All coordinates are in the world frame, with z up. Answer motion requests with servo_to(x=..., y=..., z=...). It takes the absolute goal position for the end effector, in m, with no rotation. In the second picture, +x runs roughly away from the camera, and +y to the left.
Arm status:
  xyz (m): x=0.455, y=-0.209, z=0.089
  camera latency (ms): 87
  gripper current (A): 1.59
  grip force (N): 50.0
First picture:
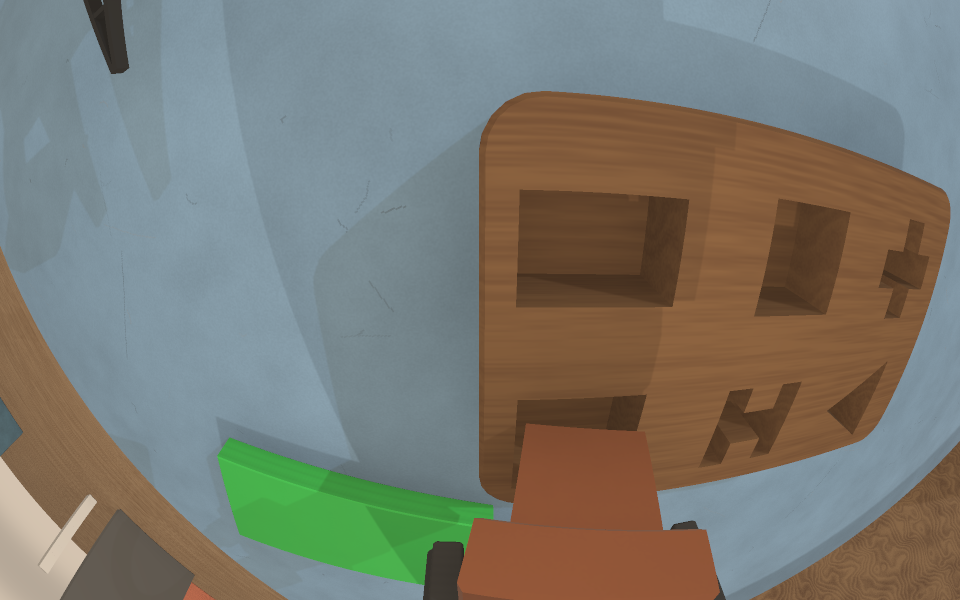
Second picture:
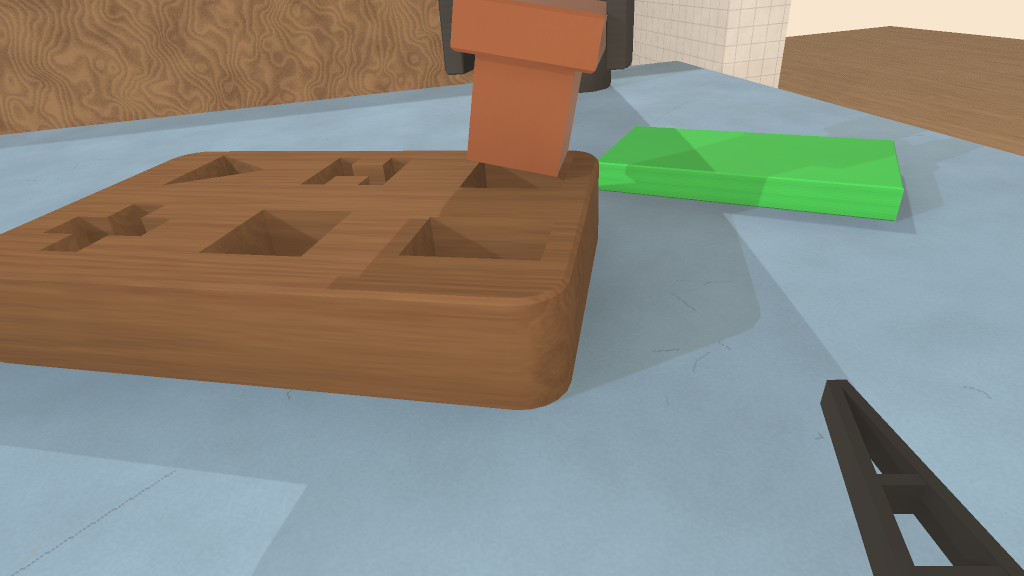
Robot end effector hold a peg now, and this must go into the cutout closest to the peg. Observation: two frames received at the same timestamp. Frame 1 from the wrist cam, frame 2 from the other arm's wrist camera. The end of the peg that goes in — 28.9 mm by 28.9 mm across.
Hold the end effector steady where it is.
servo_to(x=0.455, y=-0.209, z=0.089)
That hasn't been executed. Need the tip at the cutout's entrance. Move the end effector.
servo_to(x=0.451, y=-0.208, z=0.085)
